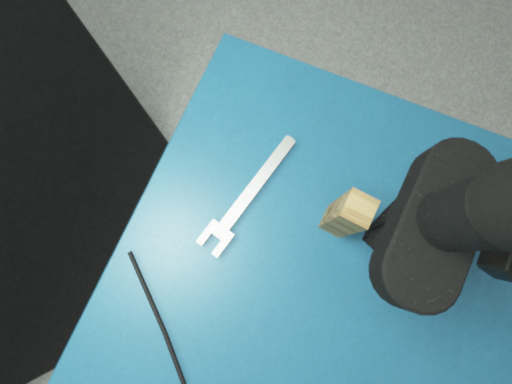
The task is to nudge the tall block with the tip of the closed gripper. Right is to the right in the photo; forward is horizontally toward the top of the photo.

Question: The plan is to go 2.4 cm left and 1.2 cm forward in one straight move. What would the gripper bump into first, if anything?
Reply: The tall block
